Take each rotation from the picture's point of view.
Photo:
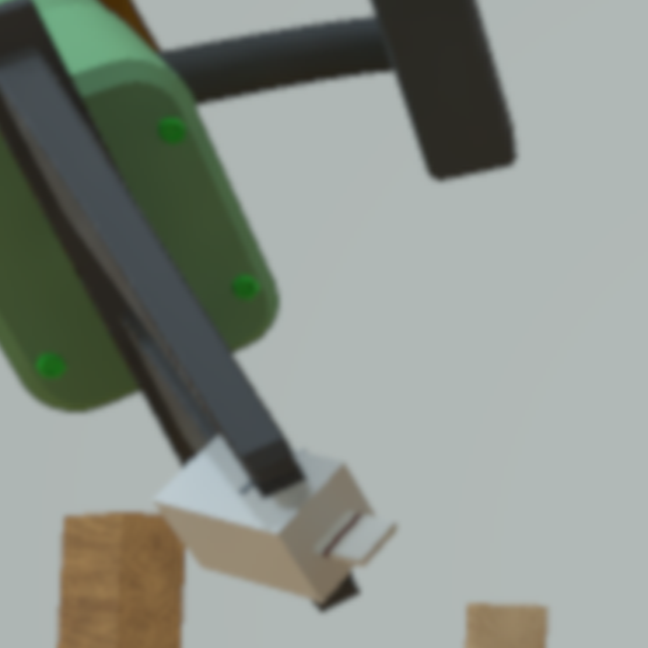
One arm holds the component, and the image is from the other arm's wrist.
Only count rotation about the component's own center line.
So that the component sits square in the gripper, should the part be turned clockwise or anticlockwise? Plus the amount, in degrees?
Clockwise, 6°
